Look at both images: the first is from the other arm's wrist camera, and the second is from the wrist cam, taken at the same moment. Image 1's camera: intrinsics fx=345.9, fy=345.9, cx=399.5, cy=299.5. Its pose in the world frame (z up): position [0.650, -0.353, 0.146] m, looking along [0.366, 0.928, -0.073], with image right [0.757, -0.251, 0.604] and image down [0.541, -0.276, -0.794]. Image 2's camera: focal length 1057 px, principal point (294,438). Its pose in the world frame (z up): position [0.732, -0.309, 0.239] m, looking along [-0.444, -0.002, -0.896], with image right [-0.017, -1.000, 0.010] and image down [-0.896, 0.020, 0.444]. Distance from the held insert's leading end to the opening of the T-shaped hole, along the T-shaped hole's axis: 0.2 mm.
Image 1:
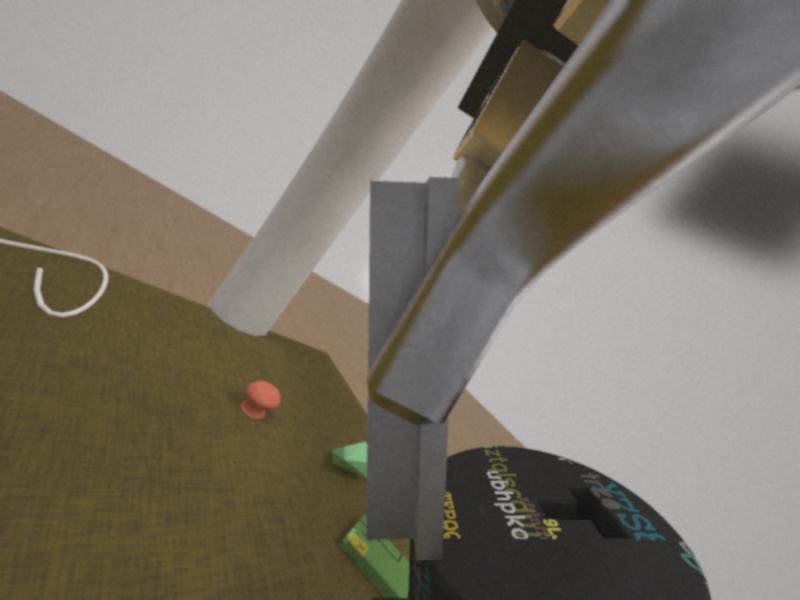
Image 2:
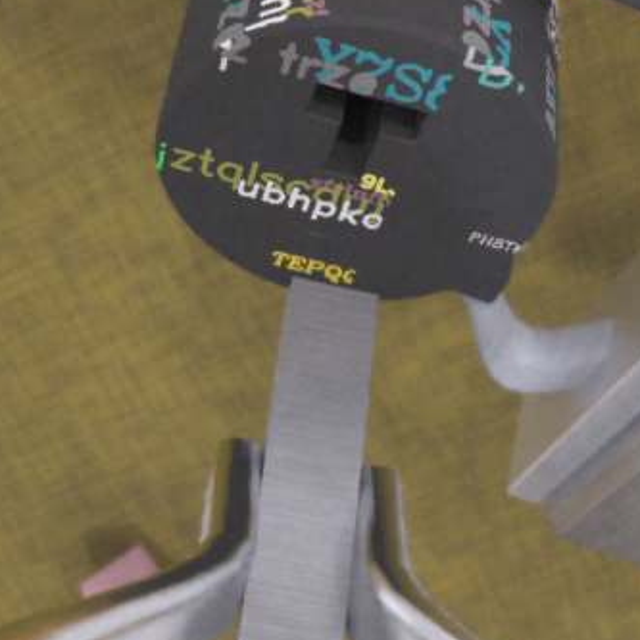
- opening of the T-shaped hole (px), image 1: (574,509)
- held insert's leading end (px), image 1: (401,529)
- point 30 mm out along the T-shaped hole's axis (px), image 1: (592,333)
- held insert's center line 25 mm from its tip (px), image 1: (405,371)
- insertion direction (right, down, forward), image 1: [-0.02, 0.99, 0.14]
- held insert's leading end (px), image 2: (326,310)
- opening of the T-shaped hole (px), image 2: (356,139)
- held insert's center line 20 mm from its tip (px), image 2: (307,452)
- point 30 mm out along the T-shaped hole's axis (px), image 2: (324,398)
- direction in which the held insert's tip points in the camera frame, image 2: [0.12, -0.87, 0.47]
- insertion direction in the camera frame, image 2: [0.12, -0.87, 0.47]
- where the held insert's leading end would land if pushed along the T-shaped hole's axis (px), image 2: (326,309)
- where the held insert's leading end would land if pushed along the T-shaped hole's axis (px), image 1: (401,530)

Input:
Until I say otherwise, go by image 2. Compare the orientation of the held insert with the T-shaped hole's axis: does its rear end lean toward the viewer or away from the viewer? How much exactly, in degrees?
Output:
0°

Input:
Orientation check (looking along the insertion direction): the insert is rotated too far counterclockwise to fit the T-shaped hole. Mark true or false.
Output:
True

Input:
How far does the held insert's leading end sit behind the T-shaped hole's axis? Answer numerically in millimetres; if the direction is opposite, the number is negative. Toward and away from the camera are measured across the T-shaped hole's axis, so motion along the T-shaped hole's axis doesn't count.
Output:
29.3

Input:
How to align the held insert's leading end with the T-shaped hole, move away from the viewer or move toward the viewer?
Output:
toward
